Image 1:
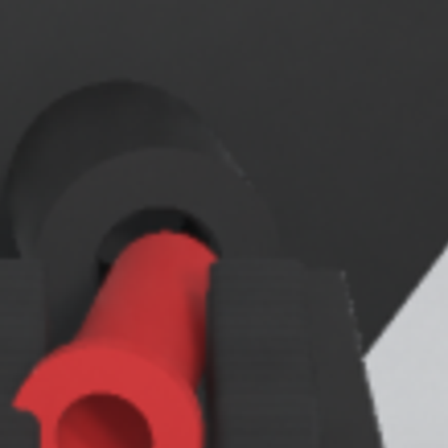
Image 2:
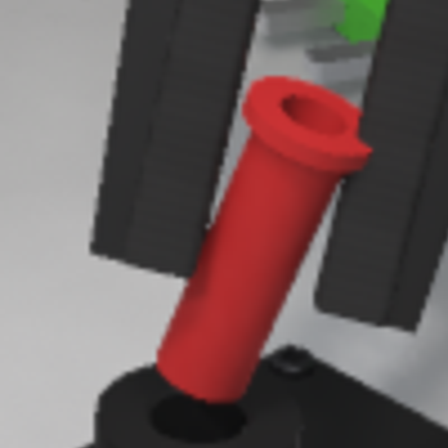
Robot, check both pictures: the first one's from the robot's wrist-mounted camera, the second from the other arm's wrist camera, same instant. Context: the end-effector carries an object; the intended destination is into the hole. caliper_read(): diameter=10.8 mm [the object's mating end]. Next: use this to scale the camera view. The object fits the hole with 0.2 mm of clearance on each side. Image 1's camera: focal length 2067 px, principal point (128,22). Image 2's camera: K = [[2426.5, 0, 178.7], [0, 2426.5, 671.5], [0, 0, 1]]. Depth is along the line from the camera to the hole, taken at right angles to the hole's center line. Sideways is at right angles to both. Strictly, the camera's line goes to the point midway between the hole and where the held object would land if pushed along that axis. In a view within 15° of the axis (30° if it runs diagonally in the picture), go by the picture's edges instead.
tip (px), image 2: (200,371)
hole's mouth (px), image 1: (158,270)
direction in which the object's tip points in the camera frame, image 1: [0.16, -0.21, 0.96]

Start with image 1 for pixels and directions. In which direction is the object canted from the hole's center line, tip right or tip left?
right

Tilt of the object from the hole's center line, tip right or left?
right
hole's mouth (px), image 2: (198,413)

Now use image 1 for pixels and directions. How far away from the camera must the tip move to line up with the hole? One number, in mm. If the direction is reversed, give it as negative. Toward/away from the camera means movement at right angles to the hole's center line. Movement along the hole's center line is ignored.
0
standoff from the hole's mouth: 6 mm
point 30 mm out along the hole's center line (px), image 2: (212,175)
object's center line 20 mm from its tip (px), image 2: (265,225)
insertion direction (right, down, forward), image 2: [-0.04, 0.78, 0.62]
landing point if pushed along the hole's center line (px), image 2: (198,413)
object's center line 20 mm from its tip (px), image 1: (133,371)
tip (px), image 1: (168,289)
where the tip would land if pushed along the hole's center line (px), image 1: (158,270)
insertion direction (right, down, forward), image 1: [-0.14, -0.20, 0.97]
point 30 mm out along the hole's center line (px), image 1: (217,387)
